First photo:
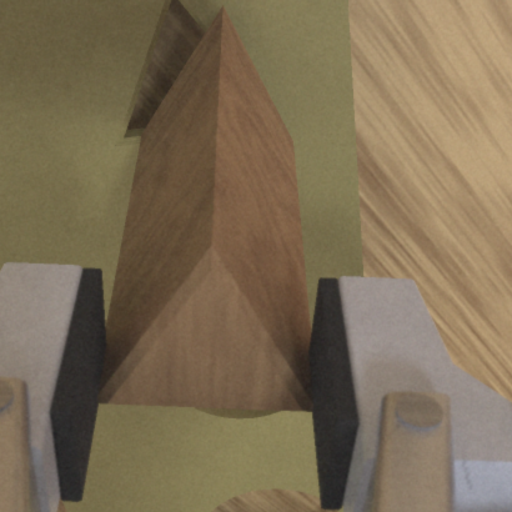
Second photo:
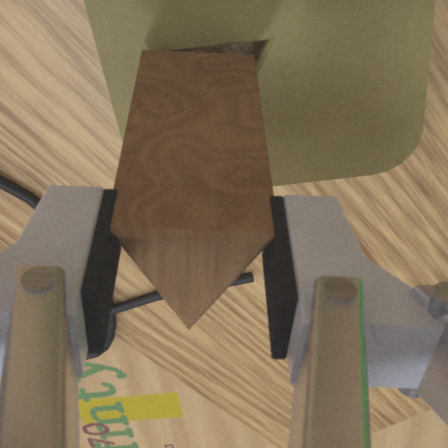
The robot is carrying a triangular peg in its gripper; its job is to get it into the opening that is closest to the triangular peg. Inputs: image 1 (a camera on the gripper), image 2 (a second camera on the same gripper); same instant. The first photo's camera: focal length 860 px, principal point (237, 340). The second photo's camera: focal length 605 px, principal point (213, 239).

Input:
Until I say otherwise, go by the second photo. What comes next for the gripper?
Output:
Turn the triangular peg 11° anticlockwise, as seen from its rear end. Shift the triangular peg 5.1 mm to the right. Then guide it straight in.
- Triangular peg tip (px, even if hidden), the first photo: (219, 93)
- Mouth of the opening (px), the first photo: (190, 88)
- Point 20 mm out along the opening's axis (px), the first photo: (185, 142)
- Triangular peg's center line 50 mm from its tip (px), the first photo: (211, 259)
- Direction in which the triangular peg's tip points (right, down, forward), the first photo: [0.00, -0.66, 0.76]
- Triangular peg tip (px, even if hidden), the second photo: (197, 80)
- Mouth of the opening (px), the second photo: (217, 79)
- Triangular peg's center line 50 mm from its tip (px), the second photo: (193, 196)
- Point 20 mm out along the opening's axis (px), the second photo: (217, 118)
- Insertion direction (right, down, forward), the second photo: [0.00, -0.65, 0.76]
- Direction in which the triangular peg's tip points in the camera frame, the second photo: [-0.01, -0.65, 0.76]
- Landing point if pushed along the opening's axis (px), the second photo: (197, 78)
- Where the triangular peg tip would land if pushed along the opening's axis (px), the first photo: (219, 90)
